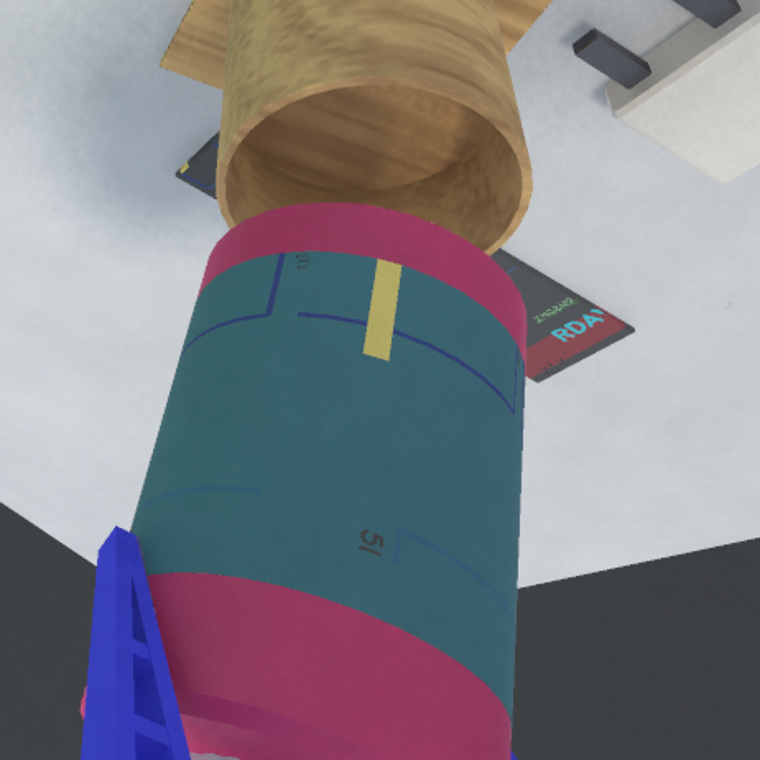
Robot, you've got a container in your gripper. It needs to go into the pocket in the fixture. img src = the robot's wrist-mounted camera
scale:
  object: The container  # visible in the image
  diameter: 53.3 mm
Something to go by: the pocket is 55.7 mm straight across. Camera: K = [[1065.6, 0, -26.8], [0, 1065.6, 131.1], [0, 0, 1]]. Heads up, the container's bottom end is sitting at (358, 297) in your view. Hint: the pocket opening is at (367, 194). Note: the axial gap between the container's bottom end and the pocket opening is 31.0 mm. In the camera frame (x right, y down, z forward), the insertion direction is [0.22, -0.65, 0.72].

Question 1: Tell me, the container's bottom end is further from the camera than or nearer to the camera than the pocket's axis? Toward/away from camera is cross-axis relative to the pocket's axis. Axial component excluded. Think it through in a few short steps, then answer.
Leading end at (358, 297), pocket at (367, 194)
Gap along the axis ≈ 31.0 mm
Pushed straight in, it lands at (352, 177)
Its miss has a component of 17.1 px nearer to the camera
Scale that way ≈ 3.65 px/mm
Offset = 17.1 / 3.65 = 4.7 mm
Final answer: Nearer
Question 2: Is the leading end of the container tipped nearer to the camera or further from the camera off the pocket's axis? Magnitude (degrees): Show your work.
If it were straight, the container would be seen about 49° from end-on
It's seen about 53° from end-on
Its tail end leans 53 - 49 = 4° further from the camera, so its leading end points nearer to the camera
Final answer: 4° nearer
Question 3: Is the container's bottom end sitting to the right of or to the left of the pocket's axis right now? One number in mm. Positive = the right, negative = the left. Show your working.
Leading end at (358, 297), pocket at (367, 194)
Gap along the axis ≈ 31.0 mm
Pushed straight in, it lands at (352, 177)
Its miss has a component of 14.3 px to the left
Scale that way ≈ 5.34 px/mm
Offset = 14.3 / 5.34 = 2.7 mm
Final answer: -2.7
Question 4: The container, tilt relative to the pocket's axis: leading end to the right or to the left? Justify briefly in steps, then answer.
Leading end at (358, 297)
50 mm back along its center line: (313, 564)
If it were straight, that would be at (371, 564)
The difference has a component of 58.6 px to the left
At about 7.3 px/mm, that's 58.6 / 7.3 = 8.0 mm
Its tail end leans asin(8.0 / 50) = 9° that way, so its leading end points to the right
Final answer: Right
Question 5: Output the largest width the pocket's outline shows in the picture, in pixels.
297
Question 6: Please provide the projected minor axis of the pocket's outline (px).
201
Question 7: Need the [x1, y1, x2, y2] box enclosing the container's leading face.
[218, 202, 513, 379]
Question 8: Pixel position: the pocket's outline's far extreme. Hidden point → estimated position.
(372, 286)
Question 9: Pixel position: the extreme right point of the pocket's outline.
(522, 189)
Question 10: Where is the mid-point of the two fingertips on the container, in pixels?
(289, 624)
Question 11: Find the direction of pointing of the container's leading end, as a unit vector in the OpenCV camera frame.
[0.36, -0.69, 0.63]
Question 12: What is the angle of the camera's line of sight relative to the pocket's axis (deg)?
44
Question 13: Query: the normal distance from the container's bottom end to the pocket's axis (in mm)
5.4
